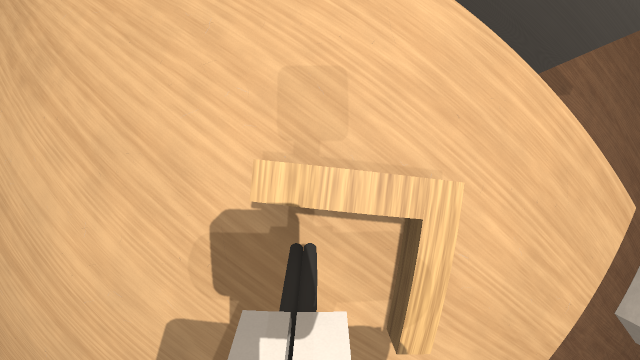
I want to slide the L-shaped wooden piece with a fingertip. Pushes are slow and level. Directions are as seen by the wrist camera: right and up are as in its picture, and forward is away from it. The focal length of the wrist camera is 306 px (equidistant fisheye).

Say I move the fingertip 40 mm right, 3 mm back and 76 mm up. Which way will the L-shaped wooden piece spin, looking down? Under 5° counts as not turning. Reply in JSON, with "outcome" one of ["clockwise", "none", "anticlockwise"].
{"outcome": "clockwise"}

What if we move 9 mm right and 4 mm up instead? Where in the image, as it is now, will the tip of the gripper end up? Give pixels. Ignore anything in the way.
[321, 253]

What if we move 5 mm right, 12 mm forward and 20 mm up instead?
[314, 219]

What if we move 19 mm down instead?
[304, 295]

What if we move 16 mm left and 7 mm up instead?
[273, 247]
